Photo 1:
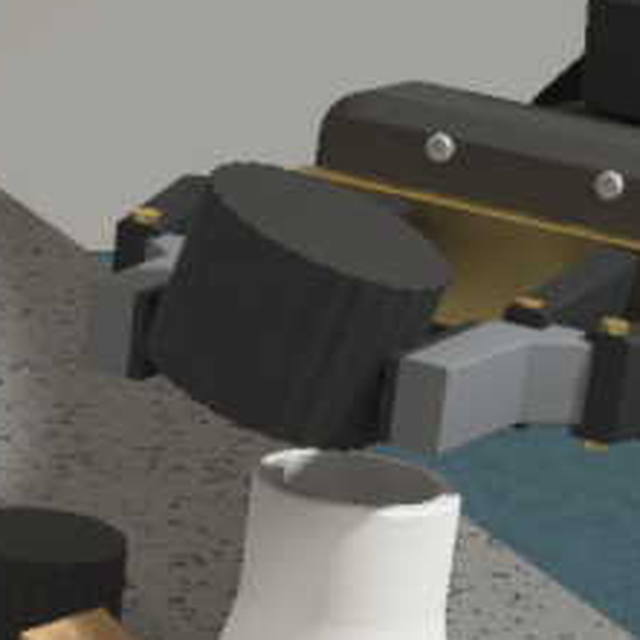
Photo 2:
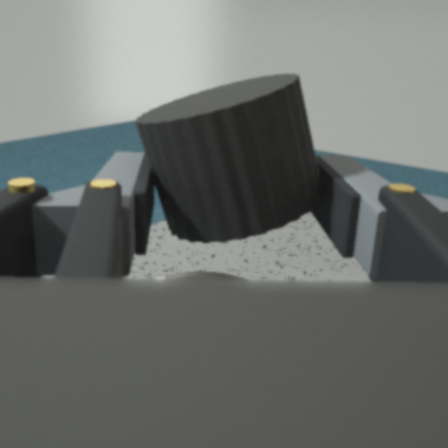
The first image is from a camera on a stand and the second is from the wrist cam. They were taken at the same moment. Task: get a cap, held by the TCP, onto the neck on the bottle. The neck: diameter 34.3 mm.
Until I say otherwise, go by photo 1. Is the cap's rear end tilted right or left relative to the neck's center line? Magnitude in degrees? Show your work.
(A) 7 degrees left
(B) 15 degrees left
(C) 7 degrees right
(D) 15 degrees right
Bottom at [264, 385]
20 mm back along its center line: [311, 273]
If it were straight, that would be at [279, 260]
The difference has a component of 34.0 px right
At about 6.53 px/mm, that's 34.0 / 6.53 = 5.2 mm
Its rear end leans asin(5.2 / 20) = 15° that way, so its bottom points left
Answer: D
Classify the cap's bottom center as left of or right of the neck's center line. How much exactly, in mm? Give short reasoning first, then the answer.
Bottom at [264, 385], neck at [358, 479]
Gap along the axis ≈ 17.0 mm
Pushed straight on, it lands at [253, 488]
Its miss has a component of 103.0 px left
Scale that way ≈ 6.2 px/mm
Offset = 103.0 / 6.2 = 16.6 mm
Answer: left, 16.6 mm
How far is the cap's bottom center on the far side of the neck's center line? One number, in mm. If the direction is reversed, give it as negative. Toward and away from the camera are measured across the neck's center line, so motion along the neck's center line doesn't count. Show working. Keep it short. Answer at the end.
Photo 1: bottom at [264, 385], neck at [358, 479]
Photo 2: bottom at [243, 206], neck at [205, 303]
Let g be the gap along the axis, d the offset away from photo 1's camera, and s the offset to the right in photo 1
s ≈ -16.6 mm
In photo 1 it looks 12.6 mm out along the axis: 0.96 g + 0.28 d + 0.01 s = 12.6
In photo 2 it looks 24.2 mm out along the axis: 0.87 g - 0.44 d - 0.22 s = 24.2
Solving: g = 17.1 mm, d = -12.9 mm
Answer: -12.9
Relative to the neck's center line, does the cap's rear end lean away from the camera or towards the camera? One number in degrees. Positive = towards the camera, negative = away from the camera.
7
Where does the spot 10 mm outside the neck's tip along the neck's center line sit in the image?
[365, 420]
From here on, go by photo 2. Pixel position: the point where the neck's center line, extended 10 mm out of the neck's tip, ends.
[206, 263]
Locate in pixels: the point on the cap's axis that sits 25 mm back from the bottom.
[219, 111]
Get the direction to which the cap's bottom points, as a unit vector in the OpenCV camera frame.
[0.27, 0.92, 0.29]
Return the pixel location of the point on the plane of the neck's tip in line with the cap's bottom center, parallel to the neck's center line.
[240, 268]
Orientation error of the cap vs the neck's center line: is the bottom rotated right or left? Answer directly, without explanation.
right
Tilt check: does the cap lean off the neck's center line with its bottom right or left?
right
